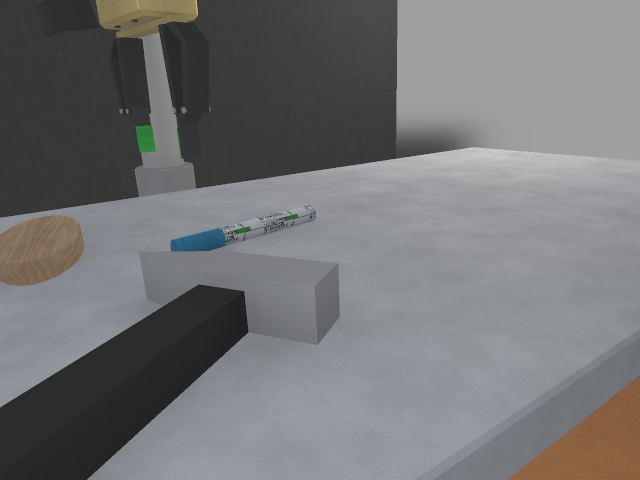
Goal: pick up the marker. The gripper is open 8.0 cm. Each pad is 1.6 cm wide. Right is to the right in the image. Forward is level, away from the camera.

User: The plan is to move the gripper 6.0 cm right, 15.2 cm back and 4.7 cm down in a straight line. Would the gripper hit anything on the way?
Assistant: Yes.
